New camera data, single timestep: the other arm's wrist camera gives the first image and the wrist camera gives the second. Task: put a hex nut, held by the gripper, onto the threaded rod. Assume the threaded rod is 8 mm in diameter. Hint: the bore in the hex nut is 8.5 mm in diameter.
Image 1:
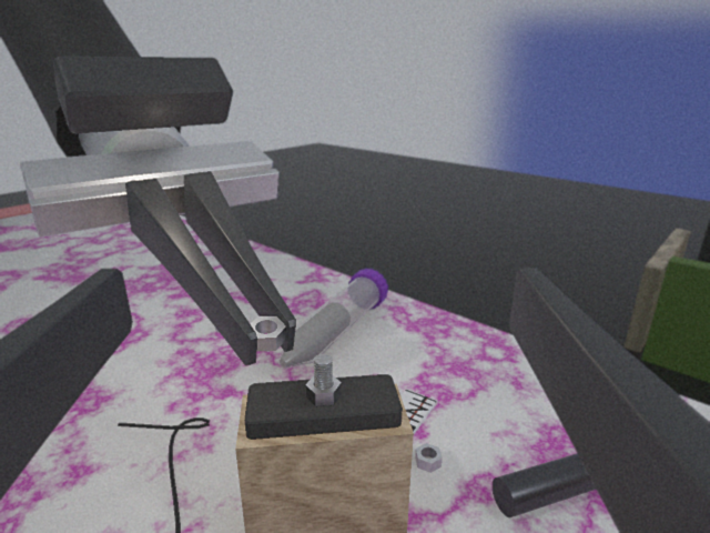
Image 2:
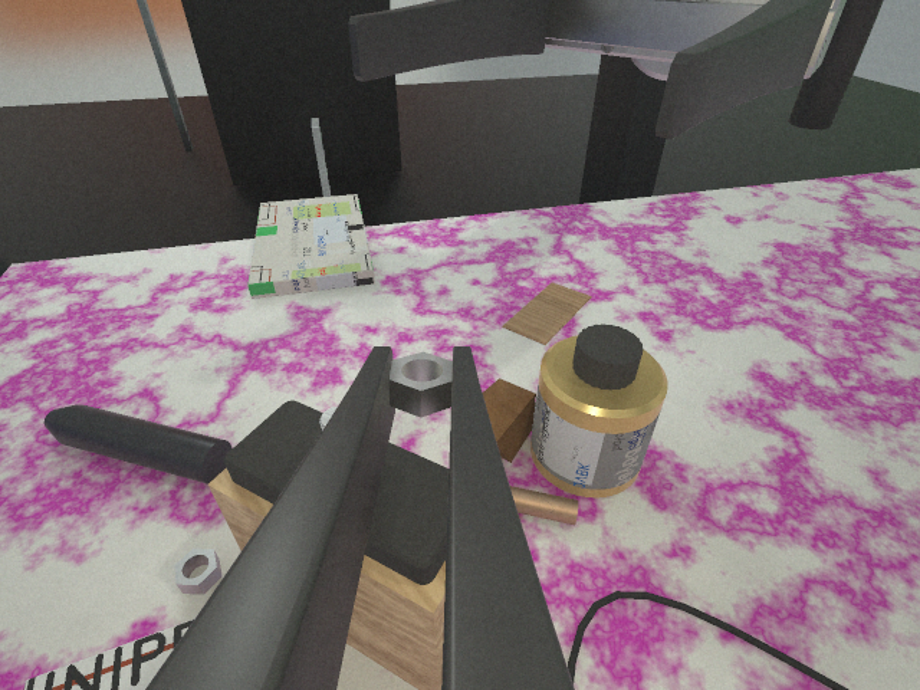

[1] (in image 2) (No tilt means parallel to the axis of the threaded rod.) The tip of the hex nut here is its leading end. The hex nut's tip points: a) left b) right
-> a

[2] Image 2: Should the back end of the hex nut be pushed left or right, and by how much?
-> Left, 4°

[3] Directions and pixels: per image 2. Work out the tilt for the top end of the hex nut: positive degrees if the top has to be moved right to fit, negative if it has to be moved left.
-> -4°

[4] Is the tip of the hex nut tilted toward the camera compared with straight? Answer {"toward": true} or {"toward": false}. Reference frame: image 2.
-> {"toward": true}

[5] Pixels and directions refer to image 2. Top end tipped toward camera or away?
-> away

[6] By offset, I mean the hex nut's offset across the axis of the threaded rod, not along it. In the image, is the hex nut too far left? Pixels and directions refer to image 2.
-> No

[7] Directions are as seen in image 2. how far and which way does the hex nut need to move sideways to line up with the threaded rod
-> 19.3 mm left

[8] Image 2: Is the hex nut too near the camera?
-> Yes

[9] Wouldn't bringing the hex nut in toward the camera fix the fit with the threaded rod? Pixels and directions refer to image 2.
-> No
